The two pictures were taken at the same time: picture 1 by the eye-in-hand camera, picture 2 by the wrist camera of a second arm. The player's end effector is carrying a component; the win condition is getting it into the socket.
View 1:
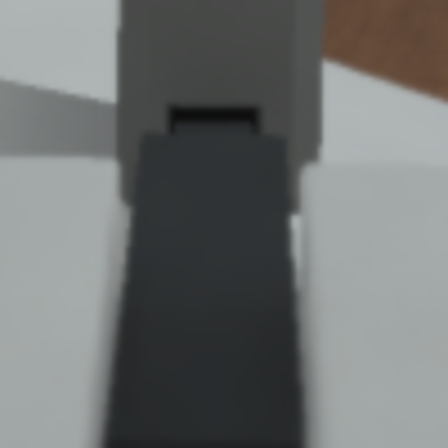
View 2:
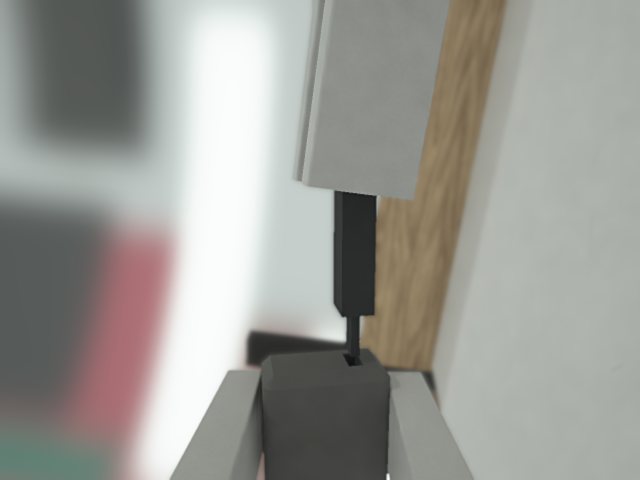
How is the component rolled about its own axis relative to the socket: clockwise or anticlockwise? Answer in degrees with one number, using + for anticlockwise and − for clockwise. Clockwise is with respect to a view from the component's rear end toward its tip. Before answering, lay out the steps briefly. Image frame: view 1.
Across its tip, its midline runs from (175, 135) to (252, 137)
Matched to the socket, that would run from (175, 135) to (252, 137)
So it's rolled about 0°
Final answer: 0
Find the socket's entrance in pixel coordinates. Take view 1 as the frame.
(214, 127)
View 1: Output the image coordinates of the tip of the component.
(214, 136)
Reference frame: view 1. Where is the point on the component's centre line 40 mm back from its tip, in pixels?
(207, 383)
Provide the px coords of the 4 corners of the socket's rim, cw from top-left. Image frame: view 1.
(171, 108), (258, 109), (257, 147), (170, 146)
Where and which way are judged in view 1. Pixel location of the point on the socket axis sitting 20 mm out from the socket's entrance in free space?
(211, 230)
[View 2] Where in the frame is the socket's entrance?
(352, 359)
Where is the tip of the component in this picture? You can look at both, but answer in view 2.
(352, 351)
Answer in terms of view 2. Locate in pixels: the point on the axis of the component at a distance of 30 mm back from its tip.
(354, 225)
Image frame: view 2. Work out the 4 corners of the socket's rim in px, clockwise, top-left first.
(343, 354), (355, 353), (362, 364), (349, 365)
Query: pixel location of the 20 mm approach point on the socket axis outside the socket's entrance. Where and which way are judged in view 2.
(353, 277)
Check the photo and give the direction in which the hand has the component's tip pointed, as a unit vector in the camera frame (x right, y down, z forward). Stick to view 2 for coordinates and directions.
[0.00, 0.98, 0.18]
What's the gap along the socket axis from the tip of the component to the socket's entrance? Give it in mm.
1.9 mm
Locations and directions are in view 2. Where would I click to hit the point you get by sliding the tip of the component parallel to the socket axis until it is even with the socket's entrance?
(352, 359)
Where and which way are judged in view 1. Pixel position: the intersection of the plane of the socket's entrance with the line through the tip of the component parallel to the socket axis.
(214, 127)
